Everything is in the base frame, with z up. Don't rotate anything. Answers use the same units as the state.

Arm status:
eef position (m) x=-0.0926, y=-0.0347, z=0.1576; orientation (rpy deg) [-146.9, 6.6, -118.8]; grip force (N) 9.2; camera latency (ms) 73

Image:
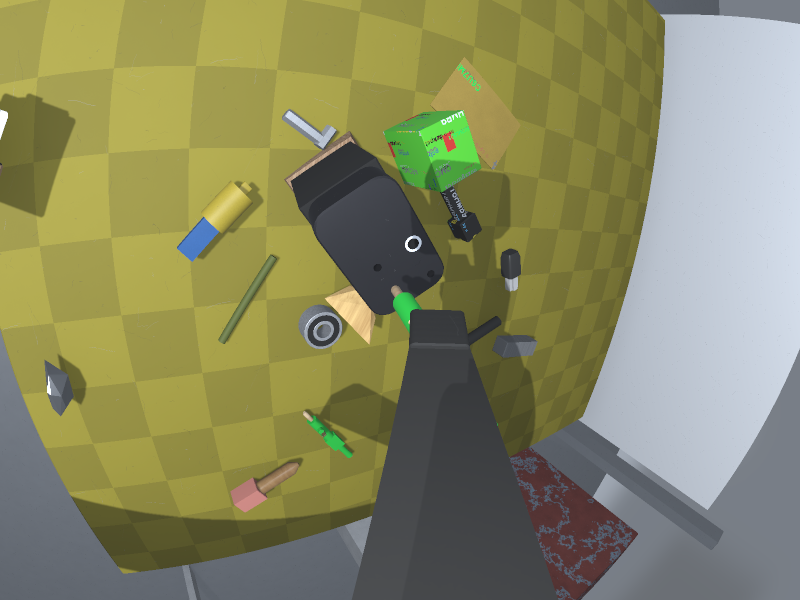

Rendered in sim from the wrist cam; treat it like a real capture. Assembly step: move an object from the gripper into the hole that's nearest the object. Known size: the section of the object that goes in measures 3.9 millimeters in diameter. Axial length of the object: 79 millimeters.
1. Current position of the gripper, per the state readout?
x=-0.0926, y=-0.0347, z=0.1576
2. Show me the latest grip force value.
9.2 N
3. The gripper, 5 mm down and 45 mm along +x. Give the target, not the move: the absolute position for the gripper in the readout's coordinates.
x=-0.0476, y=-0.0347, z=0.1526
